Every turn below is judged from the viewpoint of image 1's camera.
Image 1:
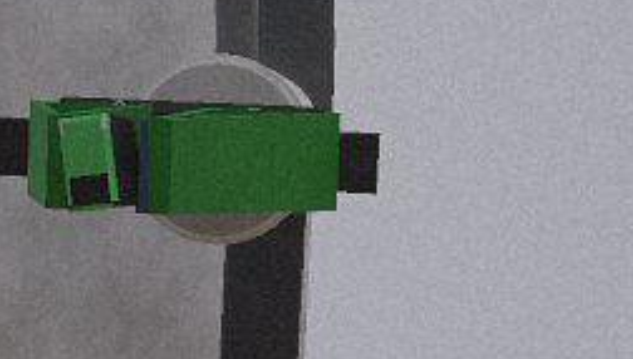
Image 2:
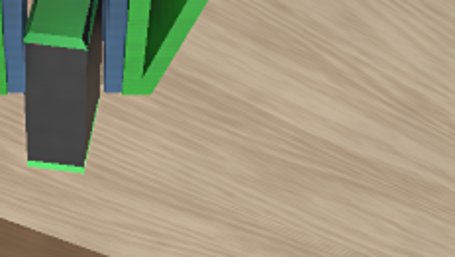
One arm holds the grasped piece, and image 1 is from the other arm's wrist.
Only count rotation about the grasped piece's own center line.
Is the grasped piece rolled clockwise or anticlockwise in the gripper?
anticlockwise
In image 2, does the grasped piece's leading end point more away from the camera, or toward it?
away
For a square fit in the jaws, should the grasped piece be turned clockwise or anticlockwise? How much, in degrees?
clockwise, 10°
